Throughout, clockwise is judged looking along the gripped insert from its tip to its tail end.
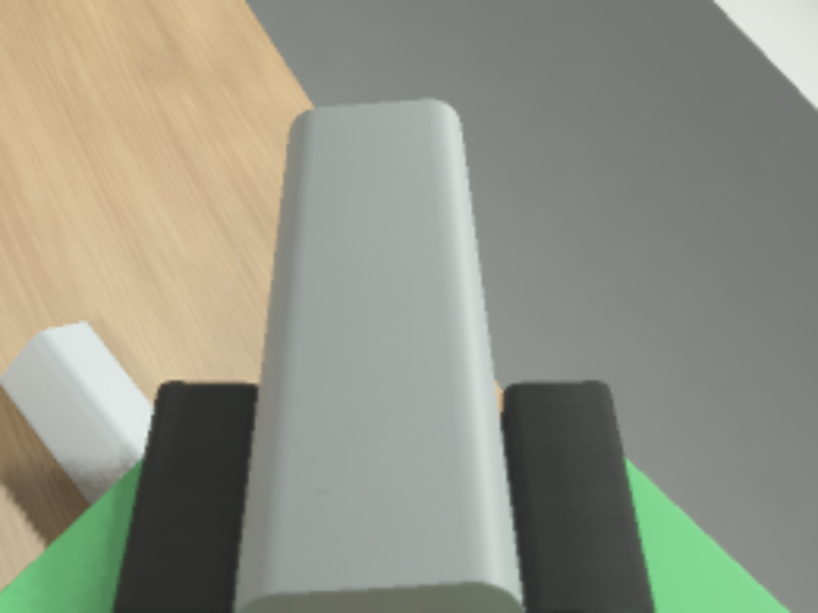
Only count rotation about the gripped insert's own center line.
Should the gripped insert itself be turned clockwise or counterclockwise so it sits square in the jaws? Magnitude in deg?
5° counterclockwise
